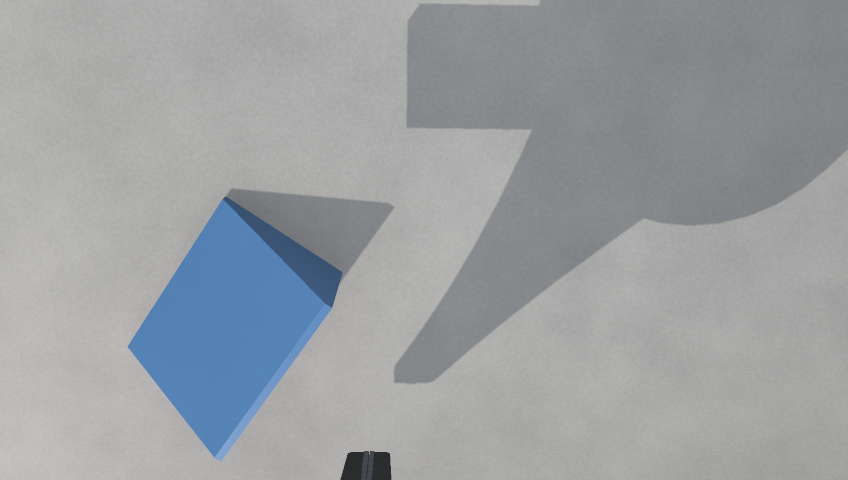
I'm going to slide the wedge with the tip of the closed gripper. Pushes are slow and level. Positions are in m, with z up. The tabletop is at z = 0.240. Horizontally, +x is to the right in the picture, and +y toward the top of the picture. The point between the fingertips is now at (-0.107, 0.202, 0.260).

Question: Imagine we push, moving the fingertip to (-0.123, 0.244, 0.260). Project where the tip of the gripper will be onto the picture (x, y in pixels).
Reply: (300, 310)

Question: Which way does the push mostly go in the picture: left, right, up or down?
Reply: up

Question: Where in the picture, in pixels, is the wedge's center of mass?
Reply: (243, 330)

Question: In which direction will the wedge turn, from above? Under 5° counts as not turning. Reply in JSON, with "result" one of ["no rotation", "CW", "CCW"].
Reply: {"result": "CCW"}
